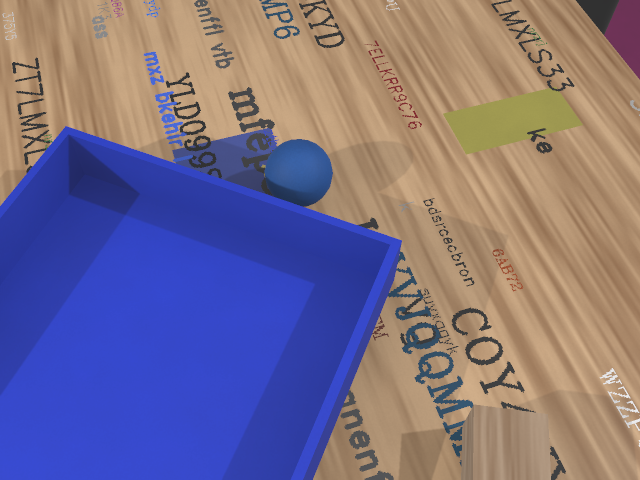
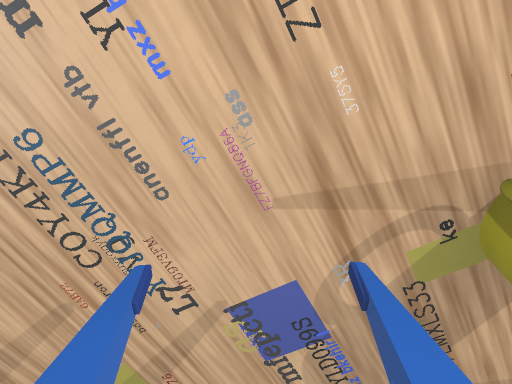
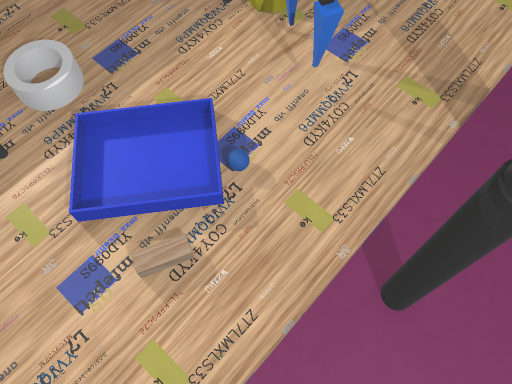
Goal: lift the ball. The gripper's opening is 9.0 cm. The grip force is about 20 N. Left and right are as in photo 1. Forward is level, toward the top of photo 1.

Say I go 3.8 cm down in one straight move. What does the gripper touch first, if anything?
Nothing
